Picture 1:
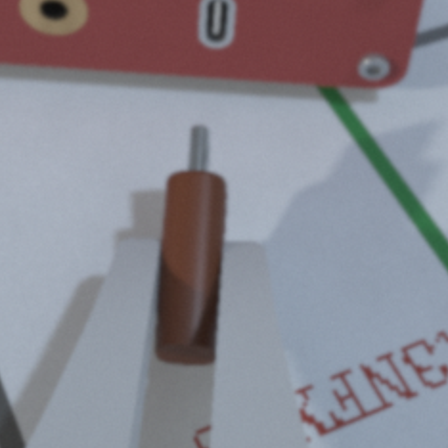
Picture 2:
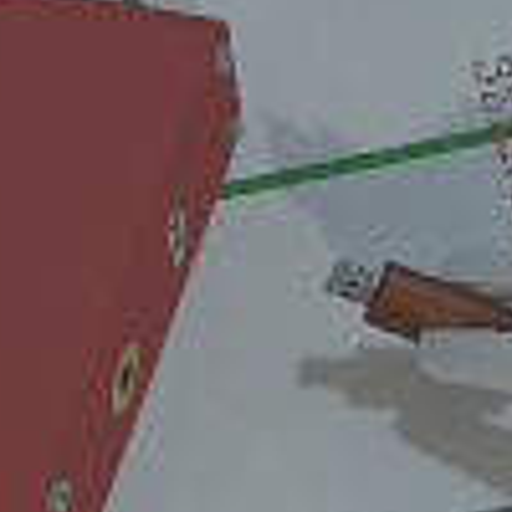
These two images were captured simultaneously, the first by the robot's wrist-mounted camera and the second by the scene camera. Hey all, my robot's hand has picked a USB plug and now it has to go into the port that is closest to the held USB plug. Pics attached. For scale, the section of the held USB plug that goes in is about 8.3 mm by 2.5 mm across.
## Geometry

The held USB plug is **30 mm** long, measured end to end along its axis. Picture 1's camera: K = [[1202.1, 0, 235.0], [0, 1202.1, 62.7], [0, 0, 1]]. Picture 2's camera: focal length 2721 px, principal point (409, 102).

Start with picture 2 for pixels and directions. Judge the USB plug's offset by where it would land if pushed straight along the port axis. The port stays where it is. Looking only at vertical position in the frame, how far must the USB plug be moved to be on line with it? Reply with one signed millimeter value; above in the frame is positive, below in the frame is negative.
+1.0 mm

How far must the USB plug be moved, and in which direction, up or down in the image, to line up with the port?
1.0 mm up

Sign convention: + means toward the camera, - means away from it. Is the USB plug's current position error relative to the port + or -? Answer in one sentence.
The error is +.

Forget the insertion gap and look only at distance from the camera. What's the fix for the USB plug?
Move it away from the camera.

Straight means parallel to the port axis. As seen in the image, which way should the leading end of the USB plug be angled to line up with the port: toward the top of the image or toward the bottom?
bottom

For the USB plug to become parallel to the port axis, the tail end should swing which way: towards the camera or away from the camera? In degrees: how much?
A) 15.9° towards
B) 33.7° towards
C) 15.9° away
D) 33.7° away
A

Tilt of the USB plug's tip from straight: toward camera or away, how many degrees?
Toward, 15.9°

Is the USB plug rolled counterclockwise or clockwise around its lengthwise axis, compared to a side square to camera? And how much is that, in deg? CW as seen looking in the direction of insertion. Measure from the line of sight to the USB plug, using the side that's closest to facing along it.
Can't tell exactly from this view: probably between 53.0° clockwise and 11.0° clockwise. I'd look again from closer, or from another side.
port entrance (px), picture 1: (216, 20)
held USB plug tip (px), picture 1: (200, 136)
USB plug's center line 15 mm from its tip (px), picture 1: (193, 242)
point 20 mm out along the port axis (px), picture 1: (210, 118)
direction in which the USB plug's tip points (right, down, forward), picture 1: [0.05, -0.89, 0.46]
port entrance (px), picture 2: (177, 237)
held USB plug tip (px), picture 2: (330, 274)
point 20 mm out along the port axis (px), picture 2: (308, 263)
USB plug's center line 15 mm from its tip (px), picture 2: (426, 310)
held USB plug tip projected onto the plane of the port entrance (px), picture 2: (174, 243)
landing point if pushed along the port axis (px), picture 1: (209, 20)

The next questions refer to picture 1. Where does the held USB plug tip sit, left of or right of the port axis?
left

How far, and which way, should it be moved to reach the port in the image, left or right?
1.2 mm right
